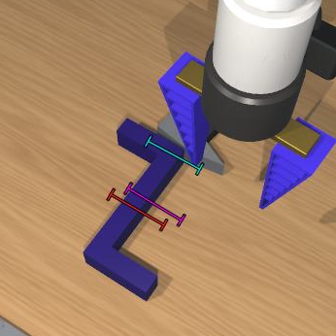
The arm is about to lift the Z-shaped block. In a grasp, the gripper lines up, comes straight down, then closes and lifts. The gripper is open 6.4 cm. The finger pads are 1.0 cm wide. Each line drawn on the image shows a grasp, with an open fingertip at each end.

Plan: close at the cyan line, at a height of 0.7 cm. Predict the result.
A finger hits the Z-shaped block on the way in.
